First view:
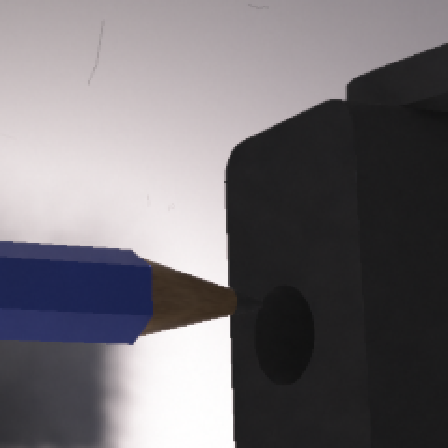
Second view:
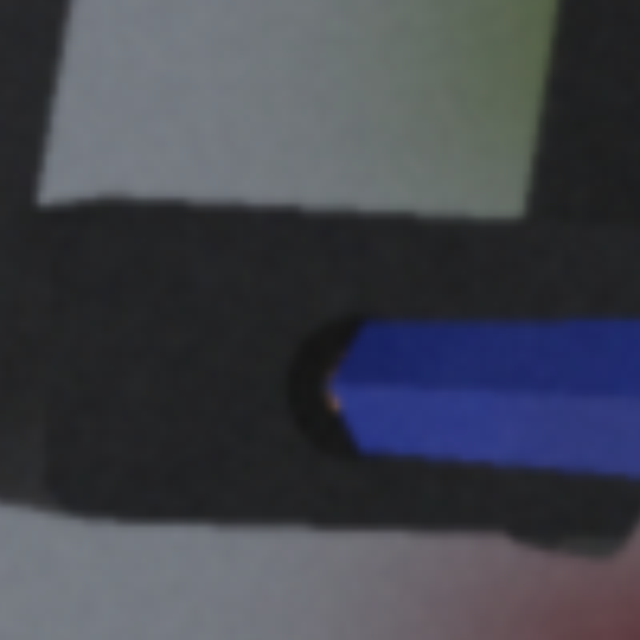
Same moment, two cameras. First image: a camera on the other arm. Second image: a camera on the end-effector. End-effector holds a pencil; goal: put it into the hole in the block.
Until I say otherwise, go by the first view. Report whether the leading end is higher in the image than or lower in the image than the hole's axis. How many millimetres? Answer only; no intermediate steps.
3 mm higher

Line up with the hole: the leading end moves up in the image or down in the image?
Down
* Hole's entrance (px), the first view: (282, 335)
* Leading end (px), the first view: (260, 304)
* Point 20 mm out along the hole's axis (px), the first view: (73, 325)
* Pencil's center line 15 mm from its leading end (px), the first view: (104, 295)
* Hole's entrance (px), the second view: (357, 388)
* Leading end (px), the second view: (327, 384)
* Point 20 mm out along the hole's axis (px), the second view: (475, 394)
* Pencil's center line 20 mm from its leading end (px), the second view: (445, 389)
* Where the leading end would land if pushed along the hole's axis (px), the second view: (315, 384)
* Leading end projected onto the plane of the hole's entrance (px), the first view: (282, 305)
